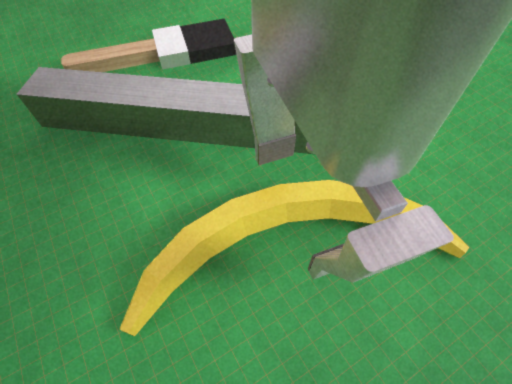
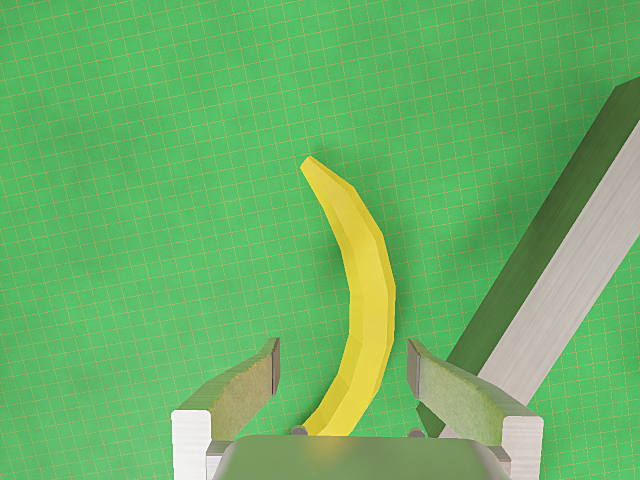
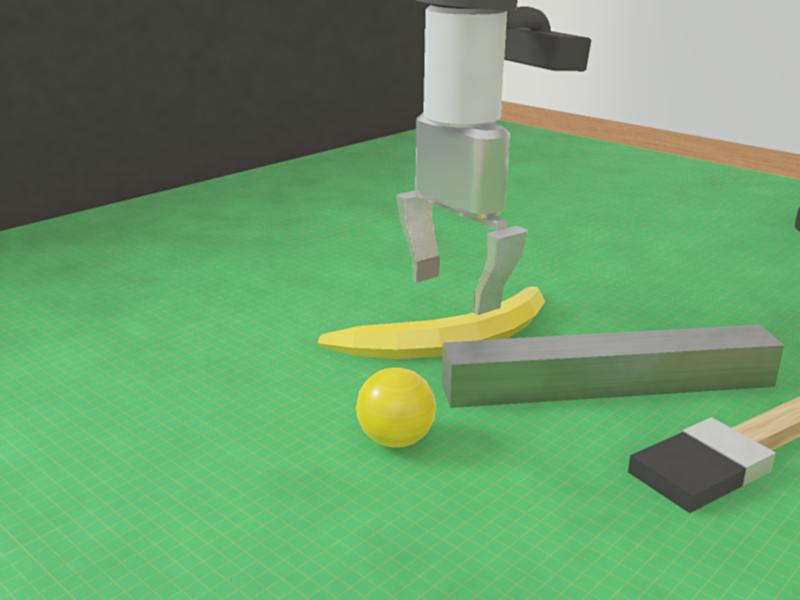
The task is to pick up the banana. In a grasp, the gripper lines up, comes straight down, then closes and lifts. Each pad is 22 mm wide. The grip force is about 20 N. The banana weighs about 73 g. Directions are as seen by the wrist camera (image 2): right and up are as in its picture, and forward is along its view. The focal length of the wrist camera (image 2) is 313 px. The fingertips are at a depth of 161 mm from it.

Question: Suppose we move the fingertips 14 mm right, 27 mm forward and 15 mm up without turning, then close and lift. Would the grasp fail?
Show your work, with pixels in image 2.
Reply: Open fingertips: (309, 315) and (418, 317)
Their height above the table: 8 mm
Way in: clear.
The fingers overlap it by 15 mm from their tips.
Width at the pads: 26 mm
Once gripped, the pads press on it head-on.
Weight: about 73 g
Center of mass: (349, 333), 13 mm horizontally from the middle of where it's gripped
The pads can hold that.
Answer: No

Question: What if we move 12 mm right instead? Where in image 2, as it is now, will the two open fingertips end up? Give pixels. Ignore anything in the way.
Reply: (303, 357) and (429, 359)

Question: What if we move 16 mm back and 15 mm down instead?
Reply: (276, 402) and (416, 405)
